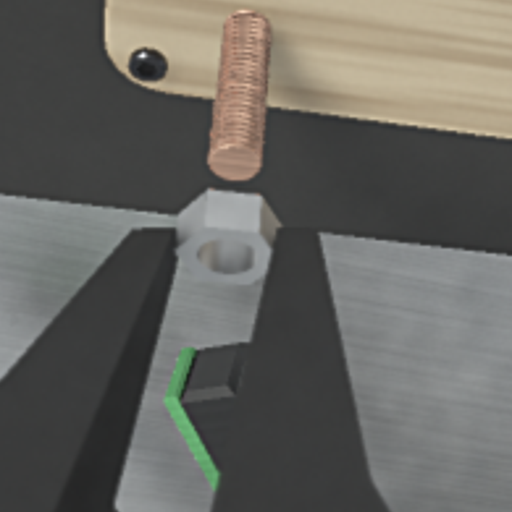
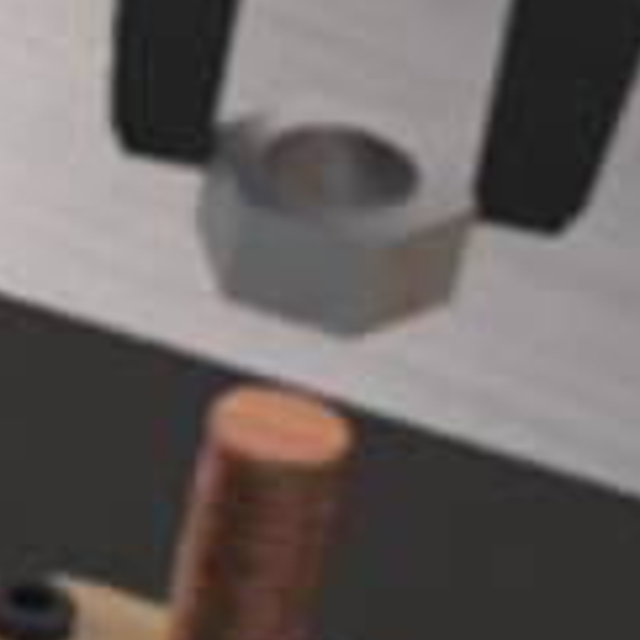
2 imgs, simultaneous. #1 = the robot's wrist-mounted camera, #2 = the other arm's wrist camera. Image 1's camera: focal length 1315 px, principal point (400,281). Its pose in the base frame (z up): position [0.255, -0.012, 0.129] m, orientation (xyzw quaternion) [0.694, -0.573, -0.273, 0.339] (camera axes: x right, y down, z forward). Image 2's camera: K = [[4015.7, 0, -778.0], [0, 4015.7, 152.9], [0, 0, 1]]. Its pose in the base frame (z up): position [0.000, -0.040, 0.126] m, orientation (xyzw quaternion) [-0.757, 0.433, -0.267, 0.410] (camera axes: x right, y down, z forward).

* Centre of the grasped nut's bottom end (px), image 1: (230,218)
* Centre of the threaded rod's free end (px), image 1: (234,163)
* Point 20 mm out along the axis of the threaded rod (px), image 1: (221,307)
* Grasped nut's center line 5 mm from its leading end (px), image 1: (227,256)
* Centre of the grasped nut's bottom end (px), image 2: (319,266)
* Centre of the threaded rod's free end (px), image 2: (280,423)
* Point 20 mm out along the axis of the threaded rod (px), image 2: (373,19)
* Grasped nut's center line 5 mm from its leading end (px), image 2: (342,168)
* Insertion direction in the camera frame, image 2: [-0.05, 0.85, 0.52]
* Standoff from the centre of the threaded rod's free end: 8.1 mm
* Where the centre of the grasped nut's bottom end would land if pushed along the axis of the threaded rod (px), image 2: (283,424)
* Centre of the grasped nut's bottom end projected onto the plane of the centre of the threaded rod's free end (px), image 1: (235,163)
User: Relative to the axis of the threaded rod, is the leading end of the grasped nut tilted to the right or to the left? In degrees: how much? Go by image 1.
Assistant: Left, 1°
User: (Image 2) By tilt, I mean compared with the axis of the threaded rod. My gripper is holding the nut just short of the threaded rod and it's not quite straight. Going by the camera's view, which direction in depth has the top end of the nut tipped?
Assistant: Toward the camera
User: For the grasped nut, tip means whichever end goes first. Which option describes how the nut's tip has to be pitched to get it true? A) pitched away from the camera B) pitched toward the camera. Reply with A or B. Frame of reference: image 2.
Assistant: B
